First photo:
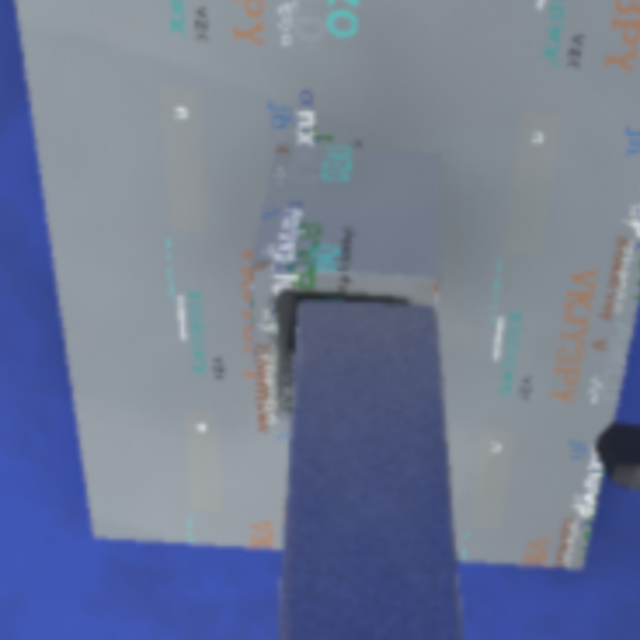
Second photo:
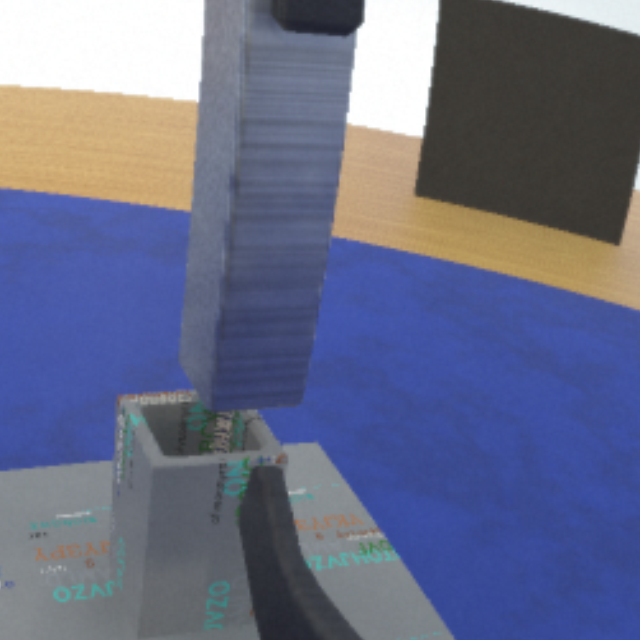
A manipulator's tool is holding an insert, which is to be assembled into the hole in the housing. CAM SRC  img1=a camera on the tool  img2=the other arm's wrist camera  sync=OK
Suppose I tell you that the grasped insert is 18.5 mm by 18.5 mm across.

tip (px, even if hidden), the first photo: [365, 363]
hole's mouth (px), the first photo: [342, 360]
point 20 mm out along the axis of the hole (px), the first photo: [333, 437]
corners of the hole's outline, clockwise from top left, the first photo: [274, 291], [413, 301], [404, 423], [276, 414]
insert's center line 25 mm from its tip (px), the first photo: [366, 470]
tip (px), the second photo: [238, 384]
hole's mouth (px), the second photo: [200, 423]
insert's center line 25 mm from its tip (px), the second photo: [255, 258]
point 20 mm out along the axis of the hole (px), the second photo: [209, 326]
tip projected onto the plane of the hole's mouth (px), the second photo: [233, 431]
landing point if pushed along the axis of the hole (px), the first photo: [368, 327]

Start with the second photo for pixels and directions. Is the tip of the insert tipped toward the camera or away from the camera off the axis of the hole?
away

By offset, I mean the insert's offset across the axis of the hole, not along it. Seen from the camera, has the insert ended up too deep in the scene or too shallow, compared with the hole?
Too shallow

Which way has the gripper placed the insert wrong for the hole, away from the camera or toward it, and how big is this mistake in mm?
Toward the camera, 1.3 mm.

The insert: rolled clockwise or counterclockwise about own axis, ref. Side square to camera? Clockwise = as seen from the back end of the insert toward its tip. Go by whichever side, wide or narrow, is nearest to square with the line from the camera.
counterclockwise

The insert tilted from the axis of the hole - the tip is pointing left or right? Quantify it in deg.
1° left
